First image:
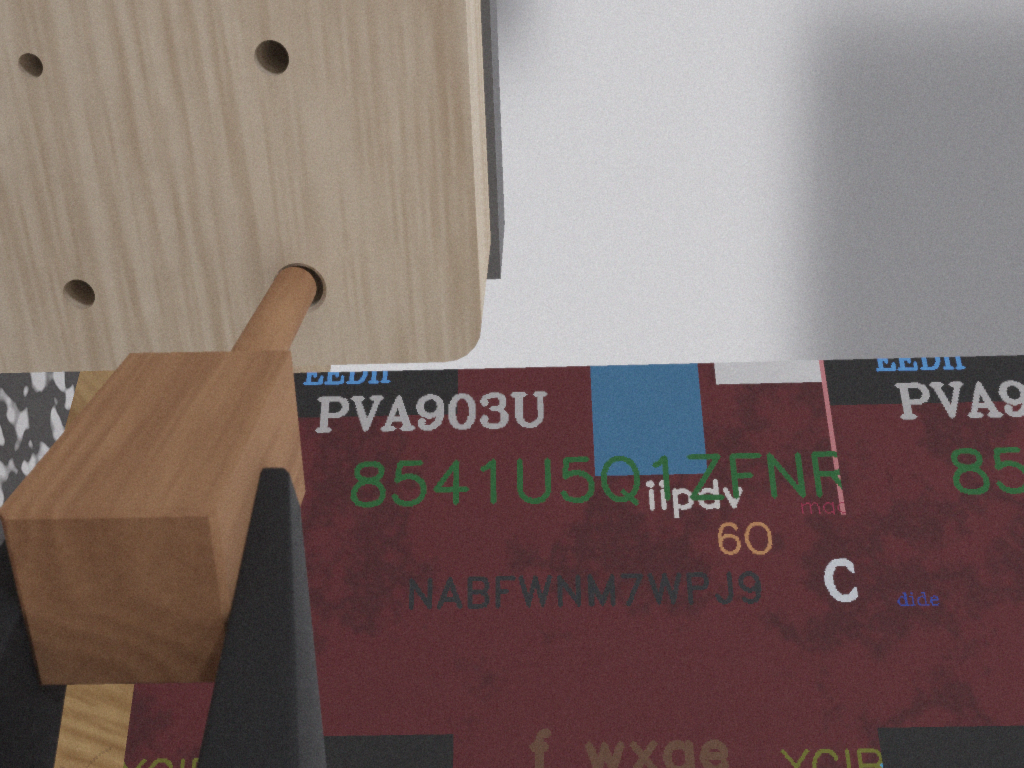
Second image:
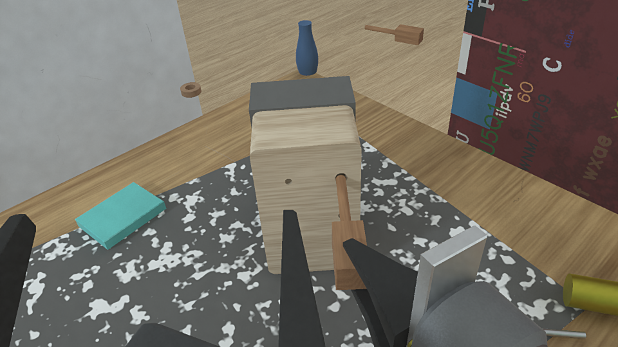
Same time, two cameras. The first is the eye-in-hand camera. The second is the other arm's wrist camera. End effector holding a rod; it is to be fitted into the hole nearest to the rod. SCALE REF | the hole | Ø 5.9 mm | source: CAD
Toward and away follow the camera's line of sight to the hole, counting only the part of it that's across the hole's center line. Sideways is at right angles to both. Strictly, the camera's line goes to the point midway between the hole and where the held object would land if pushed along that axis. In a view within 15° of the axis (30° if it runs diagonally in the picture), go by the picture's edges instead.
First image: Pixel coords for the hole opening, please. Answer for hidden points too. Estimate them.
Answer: (299, 288)
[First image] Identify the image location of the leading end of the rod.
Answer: (295, 287)
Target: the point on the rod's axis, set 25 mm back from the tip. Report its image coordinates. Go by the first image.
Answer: (254, 361)
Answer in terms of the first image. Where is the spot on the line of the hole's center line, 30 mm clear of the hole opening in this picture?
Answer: (244, 387)
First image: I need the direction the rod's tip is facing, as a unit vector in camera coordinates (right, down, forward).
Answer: [-0.01, -0.40, 0.92]
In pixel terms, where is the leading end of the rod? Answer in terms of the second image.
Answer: (340, 178)
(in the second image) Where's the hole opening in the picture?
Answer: (341, 177)
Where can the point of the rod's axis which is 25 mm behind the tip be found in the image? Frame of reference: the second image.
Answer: (344, 210)
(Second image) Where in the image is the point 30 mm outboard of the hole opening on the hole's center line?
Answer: (347, 216)
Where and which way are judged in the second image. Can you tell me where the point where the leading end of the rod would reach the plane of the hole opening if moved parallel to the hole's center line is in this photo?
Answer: (340, 178)
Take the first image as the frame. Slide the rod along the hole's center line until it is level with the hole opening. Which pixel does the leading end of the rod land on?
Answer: (295, 286)
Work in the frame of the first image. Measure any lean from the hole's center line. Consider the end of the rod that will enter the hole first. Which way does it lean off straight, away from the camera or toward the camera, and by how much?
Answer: Away from the camera, 2°
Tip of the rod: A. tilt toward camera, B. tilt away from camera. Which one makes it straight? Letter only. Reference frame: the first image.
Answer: A
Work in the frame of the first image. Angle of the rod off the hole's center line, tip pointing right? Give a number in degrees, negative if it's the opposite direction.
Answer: 0
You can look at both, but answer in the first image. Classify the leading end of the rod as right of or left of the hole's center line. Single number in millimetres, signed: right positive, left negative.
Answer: -0.6
